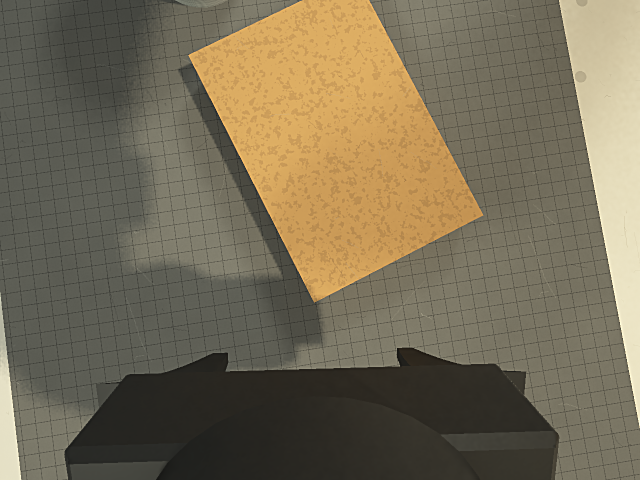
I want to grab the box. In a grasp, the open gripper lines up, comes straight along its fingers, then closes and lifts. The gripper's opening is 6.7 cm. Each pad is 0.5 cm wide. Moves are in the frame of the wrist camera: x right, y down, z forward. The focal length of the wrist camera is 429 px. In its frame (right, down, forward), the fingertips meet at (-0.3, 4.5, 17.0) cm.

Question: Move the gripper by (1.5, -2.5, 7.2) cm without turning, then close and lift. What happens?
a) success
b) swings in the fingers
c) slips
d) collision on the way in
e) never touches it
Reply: c
